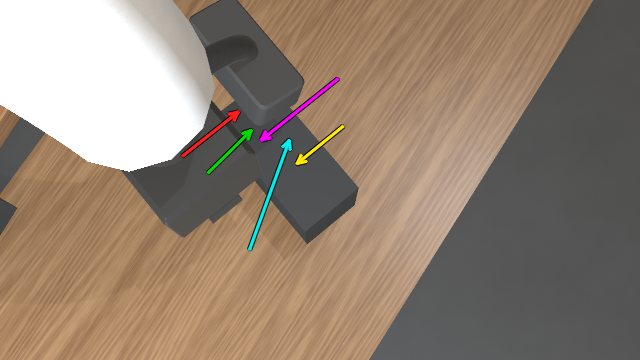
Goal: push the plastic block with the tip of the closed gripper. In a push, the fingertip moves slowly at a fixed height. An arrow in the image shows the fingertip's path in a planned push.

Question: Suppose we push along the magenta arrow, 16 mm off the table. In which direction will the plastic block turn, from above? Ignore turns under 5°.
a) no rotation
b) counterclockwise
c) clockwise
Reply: b
